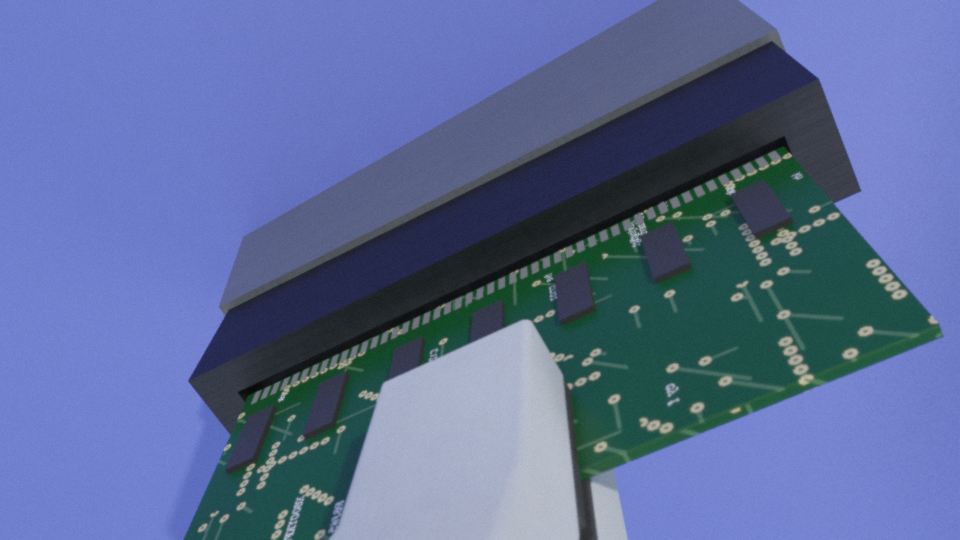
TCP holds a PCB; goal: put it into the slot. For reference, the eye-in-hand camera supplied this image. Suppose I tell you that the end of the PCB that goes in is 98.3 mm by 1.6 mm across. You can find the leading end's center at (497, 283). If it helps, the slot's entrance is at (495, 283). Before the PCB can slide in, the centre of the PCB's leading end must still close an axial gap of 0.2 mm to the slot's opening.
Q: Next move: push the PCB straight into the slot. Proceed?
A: Yes. It's lined up and straight, so guide it straight in.

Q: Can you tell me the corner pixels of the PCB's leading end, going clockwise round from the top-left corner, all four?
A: (260, 389), (767, 153), (770, 162), (265, 396)

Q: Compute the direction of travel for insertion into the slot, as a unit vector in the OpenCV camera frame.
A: [0.03, -0.44, 0.90]

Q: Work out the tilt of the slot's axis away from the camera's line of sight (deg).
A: 27

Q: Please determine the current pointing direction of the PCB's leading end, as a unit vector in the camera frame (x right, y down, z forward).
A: [0.02, -0.44, 0.90]

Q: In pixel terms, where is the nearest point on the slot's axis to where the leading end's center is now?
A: (495, 283)

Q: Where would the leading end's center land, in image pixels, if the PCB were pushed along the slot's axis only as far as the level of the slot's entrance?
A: (497, 283)
